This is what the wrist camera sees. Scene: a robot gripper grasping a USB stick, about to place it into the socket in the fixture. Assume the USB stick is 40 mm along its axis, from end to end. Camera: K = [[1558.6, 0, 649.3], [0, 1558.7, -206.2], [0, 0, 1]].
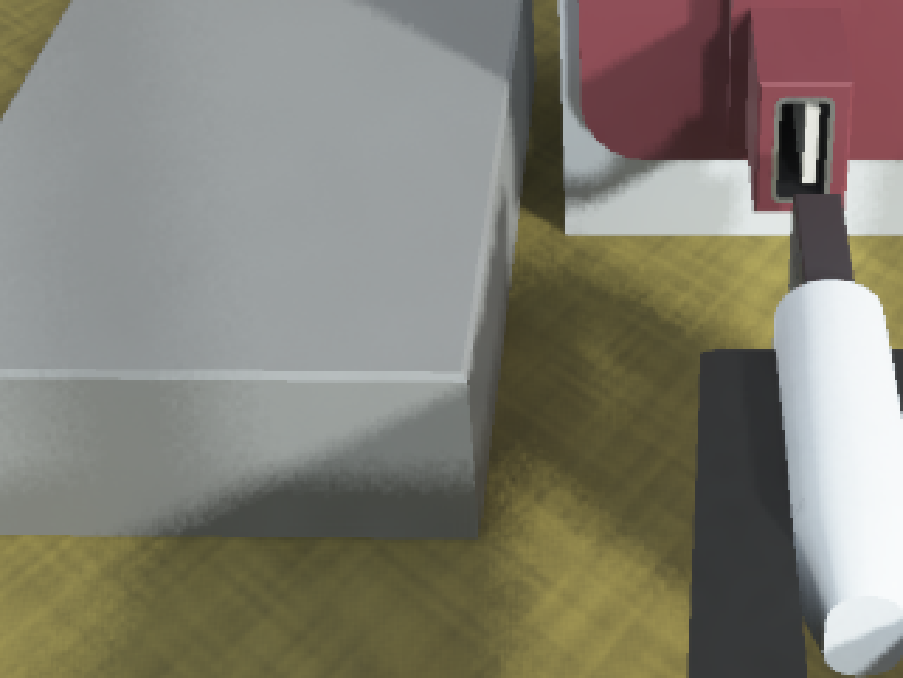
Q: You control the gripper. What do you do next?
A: It's lined up and straight, so guide it straight in.

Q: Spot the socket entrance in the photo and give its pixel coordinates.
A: [802, 151]

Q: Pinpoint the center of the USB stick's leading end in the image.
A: [814, 240]

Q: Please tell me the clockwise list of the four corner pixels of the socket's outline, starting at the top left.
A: [780, 102], [830, 102], [823, 198], [776, 198]

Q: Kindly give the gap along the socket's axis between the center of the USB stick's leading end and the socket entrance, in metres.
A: 0.0131 m

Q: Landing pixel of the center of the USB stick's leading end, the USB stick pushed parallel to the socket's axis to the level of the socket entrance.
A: [802, 149]
